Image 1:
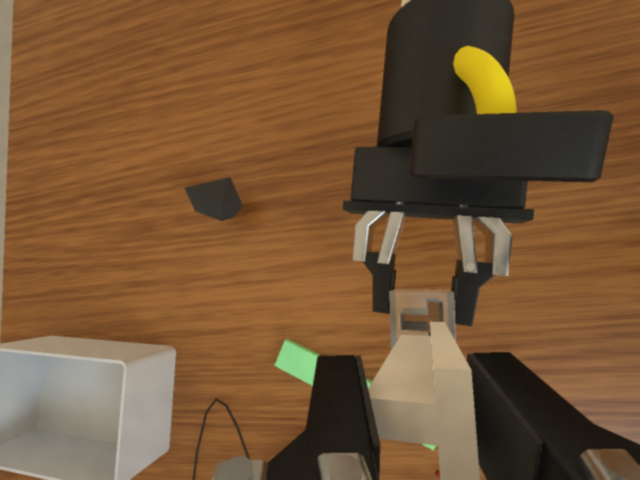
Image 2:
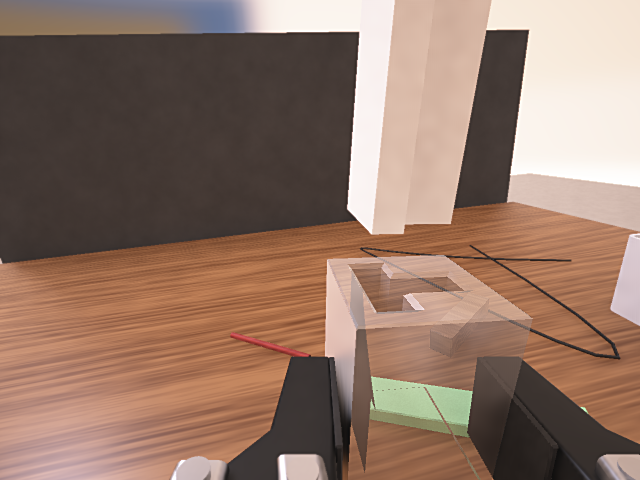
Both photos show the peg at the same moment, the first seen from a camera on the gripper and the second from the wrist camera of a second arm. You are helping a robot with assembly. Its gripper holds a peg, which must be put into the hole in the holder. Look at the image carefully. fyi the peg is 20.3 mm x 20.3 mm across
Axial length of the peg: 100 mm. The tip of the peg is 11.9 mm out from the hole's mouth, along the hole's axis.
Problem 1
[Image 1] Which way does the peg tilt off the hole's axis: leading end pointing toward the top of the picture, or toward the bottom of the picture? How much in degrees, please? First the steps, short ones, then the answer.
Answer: Leading end at (423, 343)
50 mm back along its center line: (421, 365)
If it were straight, that would be at (424, 370)
The difference has a component of 4.6 px toward the top of the picture
At about 3.12 px/mm, that's 4.6 / 3.12 = 1.5 mm
Its rear end leans asin(1.5 / 50) = 2° that way, so its leading end points toward the bottom of the picture
So: Down, 2°
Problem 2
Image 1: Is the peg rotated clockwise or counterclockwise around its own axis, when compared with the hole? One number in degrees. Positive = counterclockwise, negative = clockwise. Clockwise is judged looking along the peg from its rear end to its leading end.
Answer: +1
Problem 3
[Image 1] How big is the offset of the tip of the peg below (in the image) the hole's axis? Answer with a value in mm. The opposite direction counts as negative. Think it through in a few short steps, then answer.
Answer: Leading end at (423, 343), hole at (421, 323)
Gap along the axis ≈ 11.9 mm
Pushed straight in, it lands at (422, 339)
Its miss has a component of 16.1 px toward the bottom of the picture
Scale that way ≈ 1.99 px/mm
Offset = 16.1 / 1.99 = 8.1 mm
So: +8.1
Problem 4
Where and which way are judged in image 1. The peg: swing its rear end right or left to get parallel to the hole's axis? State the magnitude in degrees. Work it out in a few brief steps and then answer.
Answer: Leading end at (423, 343)
50 mm back along its center line: (421, 365)
If it were straight, that would be at (424, 370)
The difference has a component of 3.3 px left
At about 3.18 px/mm, that's 3.3 / 3.18 = 1.0 mm
Its rear end leans asin(1.0 / 50) = 1° that way, so its leading end points right
So: Right, 1°
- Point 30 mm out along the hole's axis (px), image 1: (422, 331)
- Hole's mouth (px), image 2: (410, 282)
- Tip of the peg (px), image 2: (401, 219)
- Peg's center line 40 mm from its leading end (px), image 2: (427, 12)
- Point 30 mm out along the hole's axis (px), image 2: (427, 136)
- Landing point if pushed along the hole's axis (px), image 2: (396, 267)
